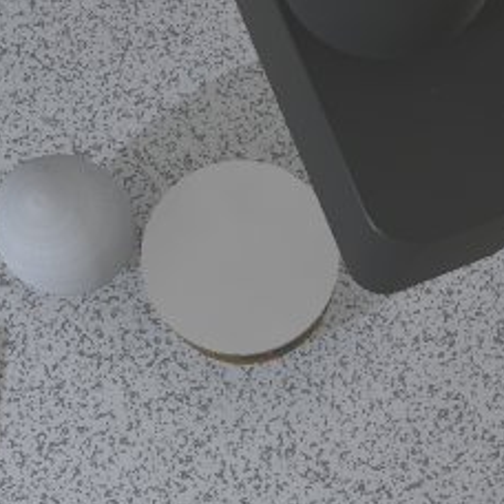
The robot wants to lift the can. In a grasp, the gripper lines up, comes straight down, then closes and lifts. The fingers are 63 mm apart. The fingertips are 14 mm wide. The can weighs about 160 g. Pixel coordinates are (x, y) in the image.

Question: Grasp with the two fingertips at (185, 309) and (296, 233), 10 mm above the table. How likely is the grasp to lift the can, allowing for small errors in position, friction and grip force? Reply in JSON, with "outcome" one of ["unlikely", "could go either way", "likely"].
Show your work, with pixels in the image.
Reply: Way in: a finger hits the can at (173, 313).
Answer: {"outcome": "unlikely"}
